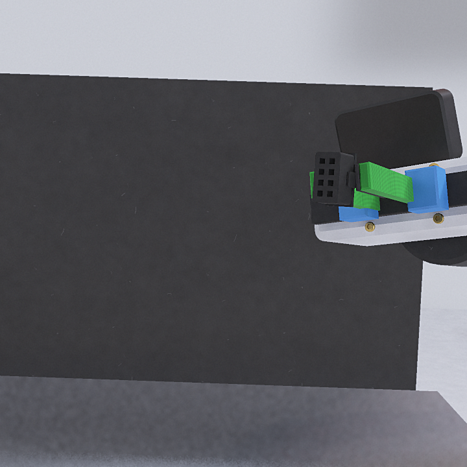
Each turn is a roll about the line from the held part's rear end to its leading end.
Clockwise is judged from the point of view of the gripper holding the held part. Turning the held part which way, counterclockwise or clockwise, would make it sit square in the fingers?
clockwise
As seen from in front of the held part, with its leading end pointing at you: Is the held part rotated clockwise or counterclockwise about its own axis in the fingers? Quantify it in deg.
clockwise, 11°
